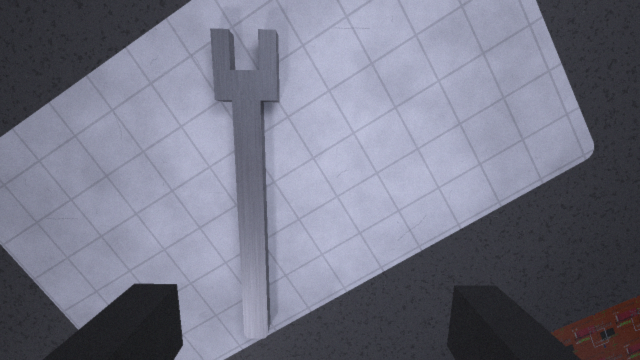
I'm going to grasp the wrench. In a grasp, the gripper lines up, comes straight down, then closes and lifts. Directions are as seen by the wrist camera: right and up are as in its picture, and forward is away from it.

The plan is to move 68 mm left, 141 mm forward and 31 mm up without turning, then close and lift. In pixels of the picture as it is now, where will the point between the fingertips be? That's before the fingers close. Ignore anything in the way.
(241, 193)

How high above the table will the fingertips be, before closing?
5 mm

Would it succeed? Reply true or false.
true

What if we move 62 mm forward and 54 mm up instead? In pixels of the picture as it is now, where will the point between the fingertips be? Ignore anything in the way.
(317, 160)

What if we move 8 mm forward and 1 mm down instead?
(316, 302)

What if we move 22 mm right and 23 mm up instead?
(382, 240)

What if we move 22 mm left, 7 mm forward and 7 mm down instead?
(254, 319)
